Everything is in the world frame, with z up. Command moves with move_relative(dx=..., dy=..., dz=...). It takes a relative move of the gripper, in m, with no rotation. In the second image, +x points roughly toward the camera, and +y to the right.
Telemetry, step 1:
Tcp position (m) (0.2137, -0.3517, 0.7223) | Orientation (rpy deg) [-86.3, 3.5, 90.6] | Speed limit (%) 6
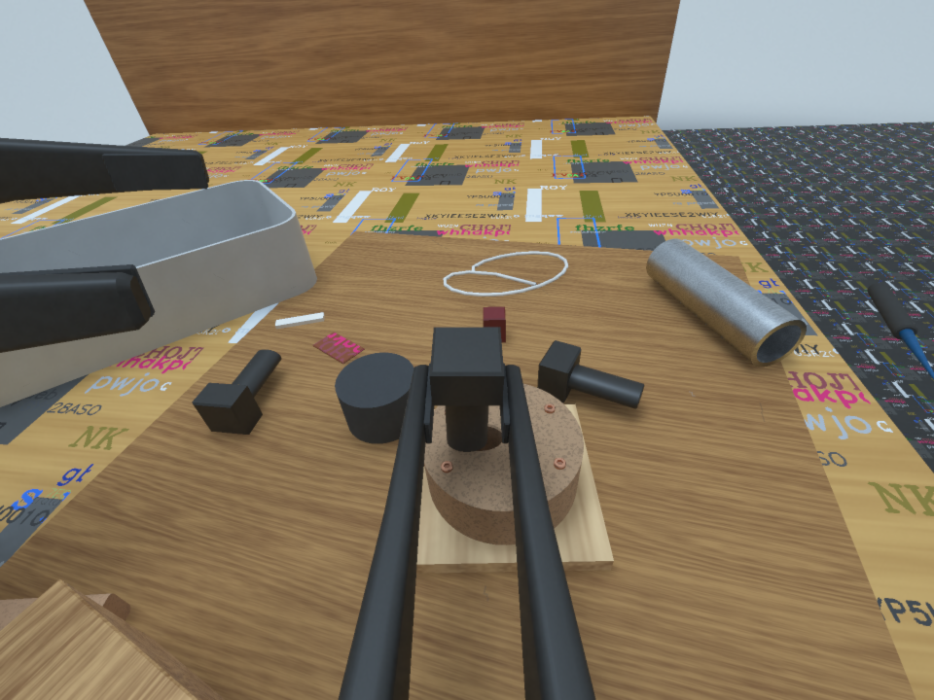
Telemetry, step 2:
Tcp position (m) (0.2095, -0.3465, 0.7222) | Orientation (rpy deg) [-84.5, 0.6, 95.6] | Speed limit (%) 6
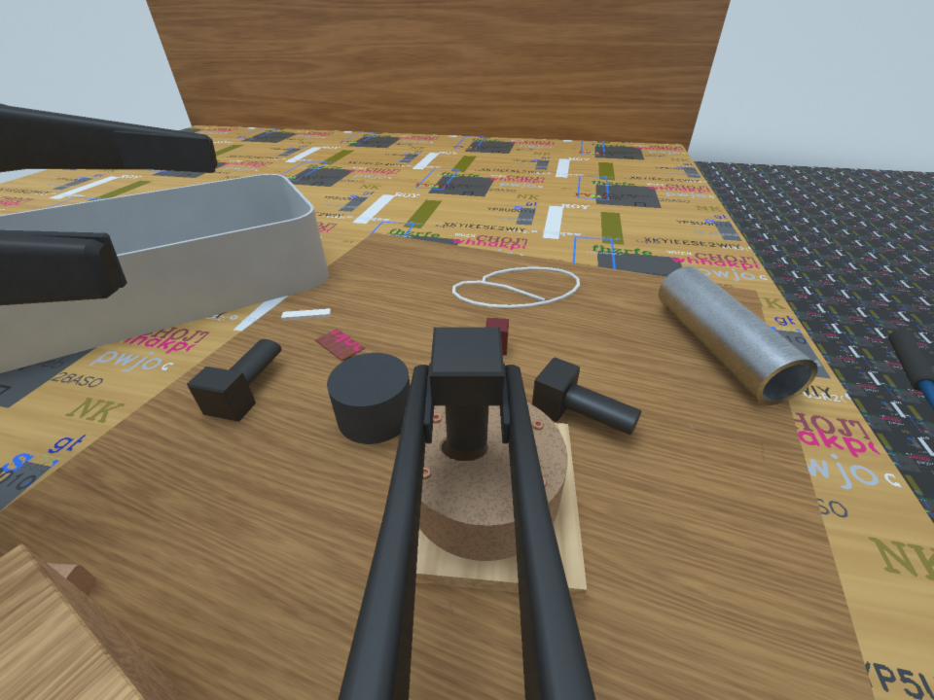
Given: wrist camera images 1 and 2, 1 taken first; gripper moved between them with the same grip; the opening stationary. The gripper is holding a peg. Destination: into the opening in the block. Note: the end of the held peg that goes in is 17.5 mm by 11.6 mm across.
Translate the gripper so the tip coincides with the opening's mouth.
move_relative(dx=0.0005, dy=-0.0014, dz=-0.0030)
